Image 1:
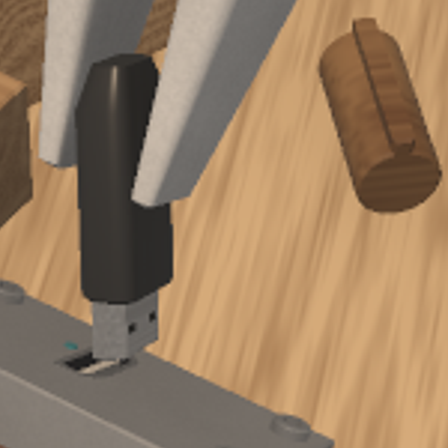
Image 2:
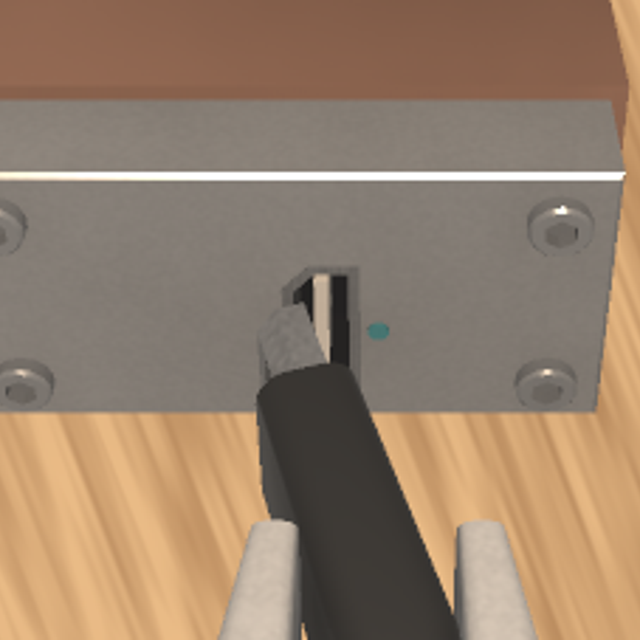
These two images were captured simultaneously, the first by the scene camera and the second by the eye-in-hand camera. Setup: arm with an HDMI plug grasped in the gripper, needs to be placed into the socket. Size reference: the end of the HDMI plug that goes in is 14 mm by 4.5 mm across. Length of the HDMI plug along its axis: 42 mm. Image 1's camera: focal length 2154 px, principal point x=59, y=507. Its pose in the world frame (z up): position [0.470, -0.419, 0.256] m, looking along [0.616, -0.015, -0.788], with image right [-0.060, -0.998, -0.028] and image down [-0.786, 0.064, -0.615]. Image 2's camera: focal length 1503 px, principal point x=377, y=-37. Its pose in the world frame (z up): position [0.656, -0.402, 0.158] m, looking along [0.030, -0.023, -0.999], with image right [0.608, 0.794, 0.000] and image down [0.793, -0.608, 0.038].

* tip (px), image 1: x=129, y=348
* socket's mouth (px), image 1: x=100, y=361
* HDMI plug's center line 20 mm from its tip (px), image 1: x=126, y=216
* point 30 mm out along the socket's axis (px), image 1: x=158, y=173
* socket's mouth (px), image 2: x=321, y=329
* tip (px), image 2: x=282, y=364
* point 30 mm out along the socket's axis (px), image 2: x=309, y=618
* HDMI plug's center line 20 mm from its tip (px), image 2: x=340, y=526
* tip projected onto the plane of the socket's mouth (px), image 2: x=284, y=335
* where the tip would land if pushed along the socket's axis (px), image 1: x=122, y=370

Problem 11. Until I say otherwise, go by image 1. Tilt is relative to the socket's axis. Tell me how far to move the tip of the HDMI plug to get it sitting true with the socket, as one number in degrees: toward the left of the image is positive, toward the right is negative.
18°

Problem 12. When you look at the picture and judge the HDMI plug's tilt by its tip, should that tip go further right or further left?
The tip should go further left.

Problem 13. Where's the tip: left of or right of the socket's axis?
right

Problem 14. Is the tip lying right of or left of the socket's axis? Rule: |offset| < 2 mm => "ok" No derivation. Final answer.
right

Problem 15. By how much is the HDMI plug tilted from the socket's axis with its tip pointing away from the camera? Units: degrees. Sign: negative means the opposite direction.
-1

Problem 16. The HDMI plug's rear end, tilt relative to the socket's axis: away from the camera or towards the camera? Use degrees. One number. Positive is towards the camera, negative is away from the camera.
-1
